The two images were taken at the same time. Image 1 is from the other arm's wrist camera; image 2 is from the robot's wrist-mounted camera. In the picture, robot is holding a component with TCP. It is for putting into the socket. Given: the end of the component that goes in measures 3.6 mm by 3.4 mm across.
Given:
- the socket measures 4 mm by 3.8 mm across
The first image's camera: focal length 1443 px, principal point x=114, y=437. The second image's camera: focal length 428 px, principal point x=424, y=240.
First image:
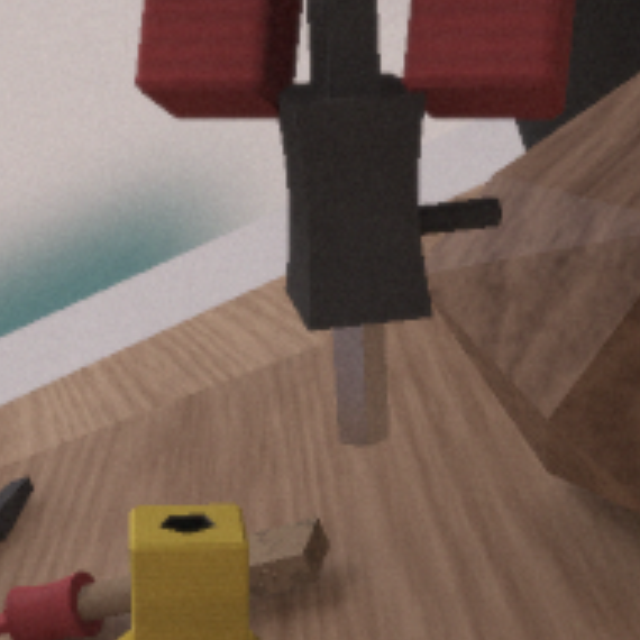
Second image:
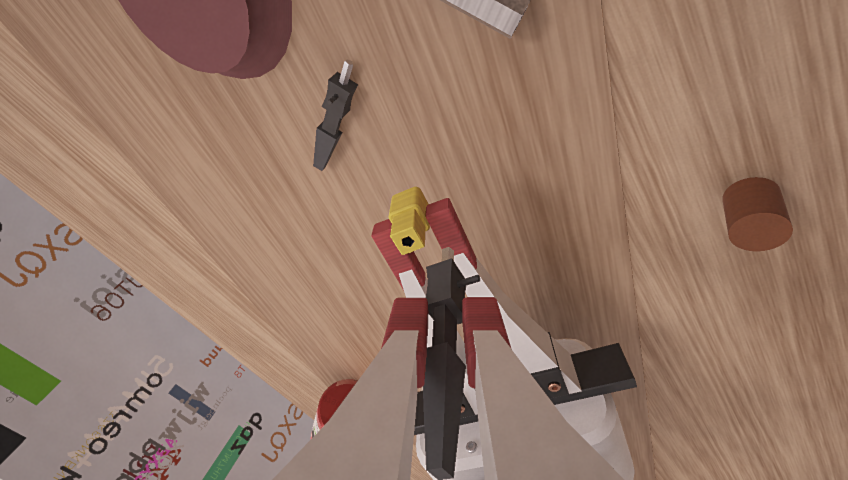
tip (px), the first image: x=362, y=438
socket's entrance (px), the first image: x=187, y=523
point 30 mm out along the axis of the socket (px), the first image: x=181, y=108
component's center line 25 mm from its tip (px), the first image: x=344, y=74
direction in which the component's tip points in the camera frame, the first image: [0.11, 0.93, 0.36]
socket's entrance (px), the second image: x=407, y=241
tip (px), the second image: x=447, y=251
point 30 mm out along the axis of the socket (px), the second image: x=401, y=309
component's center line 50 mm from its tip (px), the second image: x=442, y=409
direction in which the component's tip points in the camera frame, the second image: [0.07, -0.66, 0.75]
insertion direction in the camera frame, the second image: [0.02, -0.58, 0.81]
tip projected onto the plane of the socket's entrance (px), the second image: x=447, y=236
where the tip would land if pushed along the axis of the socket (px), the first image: x=360, y=536
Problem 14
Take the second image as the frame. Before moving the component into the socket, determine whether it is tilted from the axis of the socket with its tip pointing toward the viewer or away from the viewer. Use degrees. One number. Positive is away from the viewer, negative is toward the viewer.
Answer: -5
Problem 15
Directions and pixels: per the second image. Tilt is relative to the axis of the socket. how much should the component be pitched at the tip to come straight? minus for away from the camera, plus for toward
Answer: -5°
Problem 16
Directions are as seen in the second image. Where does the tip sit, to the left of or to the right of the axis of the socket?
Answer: right
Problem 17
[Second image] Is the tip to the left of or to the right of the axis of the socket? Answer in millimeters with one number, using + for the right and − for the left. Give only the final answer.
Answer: 12.5
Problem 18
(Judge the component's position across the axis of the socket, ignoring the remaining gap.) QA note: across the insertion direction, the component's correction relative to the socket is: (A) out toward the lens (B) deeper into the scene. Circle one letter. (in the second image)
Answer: B
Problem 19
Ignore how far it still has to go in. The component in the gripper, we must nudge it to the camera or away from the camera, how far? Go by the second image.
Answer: Away from the camera, 2.3 mm.
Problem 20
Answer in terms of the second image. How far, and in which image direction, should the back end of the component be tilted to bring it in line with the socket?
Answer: 2° to the right
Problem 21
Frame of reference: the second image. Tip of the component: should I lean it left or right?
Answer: Left.
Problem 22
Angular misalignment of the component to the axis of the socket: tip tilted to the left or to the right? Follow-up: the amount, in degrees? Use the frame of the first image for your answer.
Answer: right, 4°
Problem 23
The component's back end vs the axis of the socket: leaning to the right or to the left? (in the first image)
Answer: left
